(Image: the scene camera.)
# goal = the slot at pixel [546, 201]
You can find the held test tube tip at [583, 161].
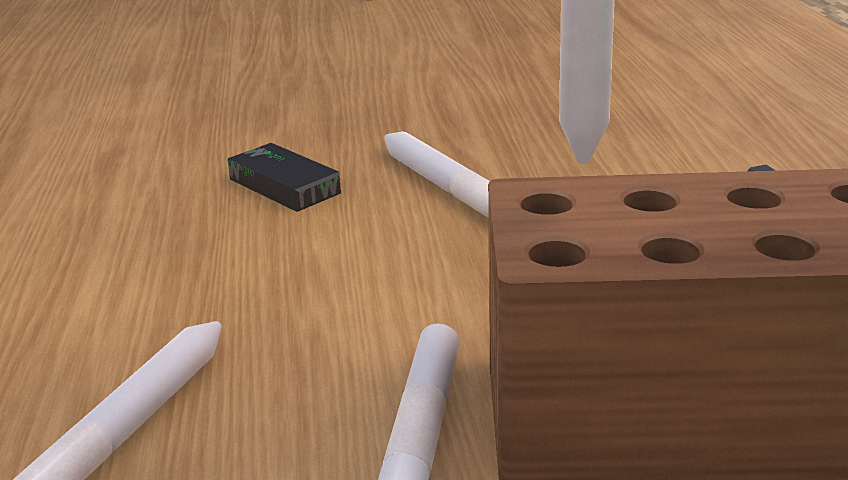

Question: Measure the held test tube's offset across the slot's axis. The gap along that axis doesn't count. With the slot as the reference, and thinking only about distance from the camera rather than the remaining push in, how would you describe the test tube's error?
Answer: Closer to the camera than the target
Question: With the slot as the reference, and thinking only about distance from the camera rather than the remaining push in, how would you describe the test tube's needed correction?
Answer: Further from the camera
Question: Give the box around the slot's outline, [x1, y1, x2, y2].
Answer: [520, 190, 572, 212]
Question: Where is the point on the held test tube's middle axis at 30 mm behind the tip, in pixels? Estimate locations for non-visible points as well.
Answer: [586, 21]
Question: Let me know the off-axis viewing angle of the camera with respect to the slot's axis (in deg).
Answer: 64°
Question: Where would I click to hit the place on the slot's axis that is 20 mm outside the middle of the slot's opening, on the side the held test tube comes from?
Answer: [548, 116]
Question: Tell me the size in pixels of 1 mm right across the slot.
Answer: 4.6
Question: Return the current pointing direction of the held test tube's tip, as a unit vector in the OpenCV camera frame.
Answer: [0.05, 0.87, 0.49]
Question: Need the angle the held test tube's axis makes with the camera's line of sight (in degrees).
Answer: 65°
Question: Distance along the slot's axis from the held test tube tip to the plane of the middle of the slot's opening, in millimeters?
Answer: 12 mm
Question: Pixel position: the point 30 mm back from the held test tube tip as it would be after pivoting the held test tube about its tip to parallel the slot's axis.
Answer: [588, 21]
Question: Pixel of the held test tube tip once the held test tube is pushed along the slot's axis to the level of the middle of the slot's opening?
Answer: [581, 212]
